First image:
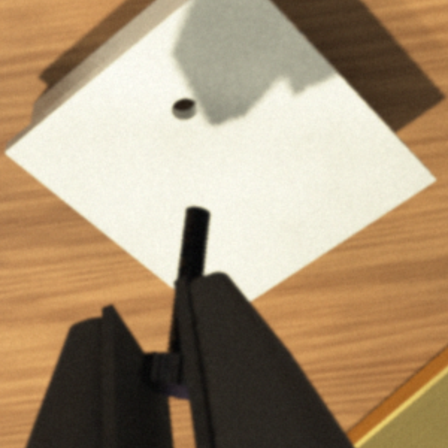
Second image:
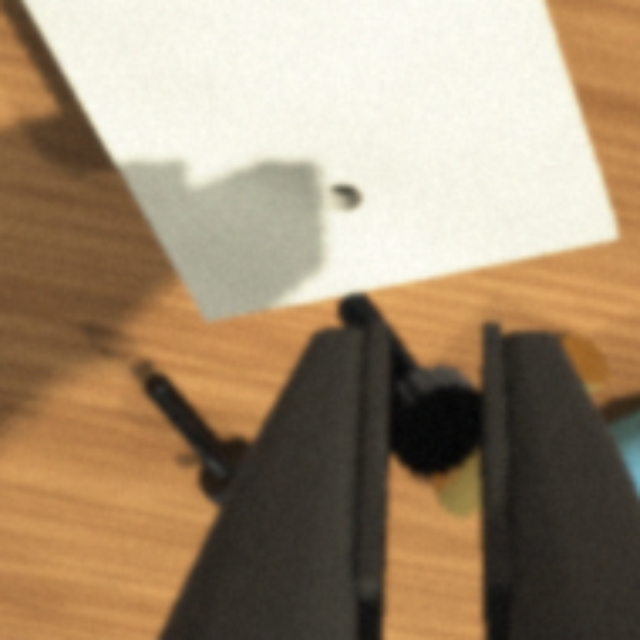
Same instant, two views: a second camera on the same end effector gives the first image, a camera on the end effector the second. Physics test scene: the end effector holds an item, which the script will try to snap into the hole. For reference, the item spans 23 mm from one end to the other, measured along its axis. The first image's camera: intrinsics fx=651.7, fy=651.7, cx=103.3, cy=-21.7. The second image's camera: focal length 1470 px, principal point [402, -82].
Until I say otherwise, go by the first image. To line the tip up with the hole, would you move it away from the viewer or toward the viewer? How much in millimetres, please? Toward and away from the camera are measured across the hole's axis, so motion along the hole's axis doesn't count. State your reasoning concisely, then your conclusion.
The first image: tip at [198, 210], hole at [184, 109]
The second image: tip at [353, 307], hole at [343, 198]
Let g be the gap along the axis, d the offset away from the first image's camera, and s the offset to the right in the first image
s ≈ -1.3 mm
In the first image it looks 14.8 mm out along the axis: 0.57 g + 0.82 d + 0.01 s = 14.8
In the second image it looks 11.0 mm out along the axis: 0.7 g - 0.71 d - 0.1 s = 11.0
Solving: g = 19.9 mm, d = 4.3 mm
So: 4.3 mm toward

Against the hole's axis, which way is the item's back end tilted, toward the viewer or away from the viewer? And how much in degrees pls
23° away

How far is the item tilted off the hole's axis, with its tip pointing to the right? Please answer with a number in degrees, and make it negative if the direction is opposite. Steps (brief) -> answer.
Tip at [198, 210]
20 mm back along its center line: [180, 361]
If it were straight, that would be at [223, 330]
The difference has a component of 50.4 px to the left
At about 8.07 px/mm, that's 50.4 / 8.07 = 6.2 mm
Its back end leans asin(6.2 / 20) = 18° that way, so its tip points to the right
So: +18
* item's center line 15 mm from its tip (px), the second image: [406, 382]
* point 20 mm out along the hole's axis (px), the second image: [332, 332]
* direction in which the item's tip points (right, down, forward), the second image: [-0.37, -0.24, 0.90]
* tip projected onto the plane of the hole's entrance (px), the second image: [361, 174]
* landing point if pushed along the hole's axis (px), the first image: [181, 130]
